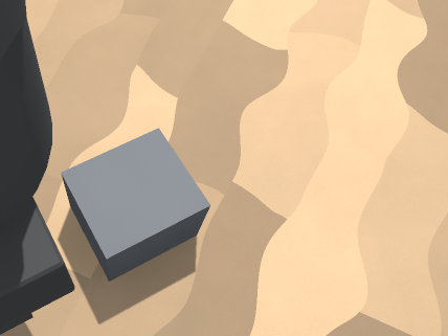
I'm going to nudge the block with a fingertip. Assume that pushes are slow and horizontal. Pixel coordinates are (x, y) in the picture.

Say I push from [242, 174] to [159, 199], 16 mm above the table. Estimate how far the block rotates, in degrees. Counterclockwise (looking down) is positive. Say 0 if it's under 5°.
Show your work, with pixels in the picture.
In the picture, it goes mostly left.
The center of mass is at [133, 206].
The push's line passes through the center of mass.
Pushing left, through the center of mass, slides it with almost no turn.
Answer: 0
